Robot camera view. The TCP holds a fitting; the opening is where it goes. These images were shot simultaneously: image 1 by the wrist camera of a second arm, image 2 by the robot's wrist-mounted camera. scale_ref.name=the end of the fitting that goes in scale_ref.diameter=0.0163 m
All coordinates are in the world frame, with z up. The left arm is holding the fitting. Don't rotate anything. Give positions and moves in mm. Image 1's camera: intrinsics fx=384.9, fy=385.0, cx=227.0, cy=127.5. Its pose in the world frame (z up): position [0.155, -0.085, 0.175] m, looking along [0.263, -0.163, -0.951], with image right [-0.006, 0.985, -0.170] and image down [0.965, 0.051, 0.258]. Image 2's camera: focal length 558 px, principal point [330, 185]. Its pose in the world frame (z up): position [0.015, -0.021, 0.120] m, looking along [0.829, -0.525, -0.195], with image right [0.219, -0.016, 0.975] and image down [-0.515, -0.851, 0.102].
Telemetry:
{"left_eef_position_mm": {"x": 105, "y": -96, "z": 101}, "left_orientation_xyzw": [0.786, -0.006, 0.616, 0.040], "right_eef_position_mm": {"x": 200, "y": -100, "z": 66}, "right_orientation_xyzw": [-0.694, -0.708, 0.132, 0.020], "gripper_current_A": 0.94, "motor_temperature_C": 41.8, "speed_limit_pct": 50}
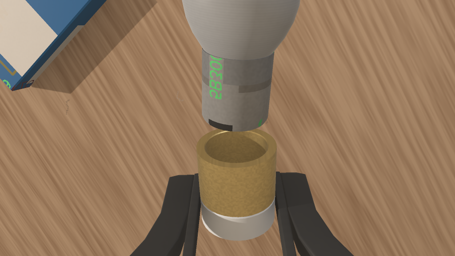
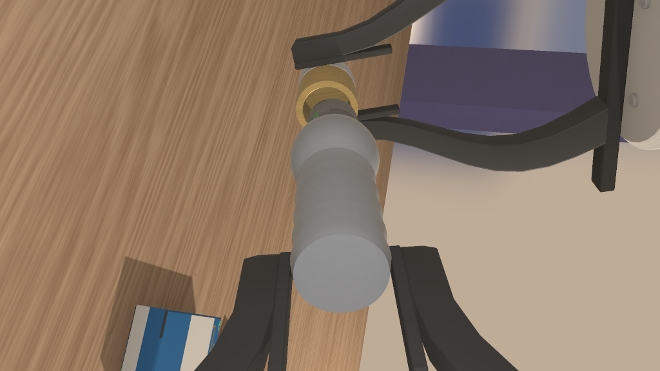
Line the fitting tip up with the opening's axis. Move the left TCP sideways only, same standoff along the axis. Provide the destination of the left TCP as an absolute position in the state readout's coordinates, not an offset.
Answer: {"x": 105, "y": -96, "z": 99}
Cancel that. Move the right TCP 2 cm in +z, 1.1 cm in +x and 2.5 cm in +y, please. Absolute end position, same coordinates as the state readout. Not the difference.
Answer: {"x": 211, "y": -75, "z": 86}
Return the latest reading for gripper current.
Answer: 0.94 A
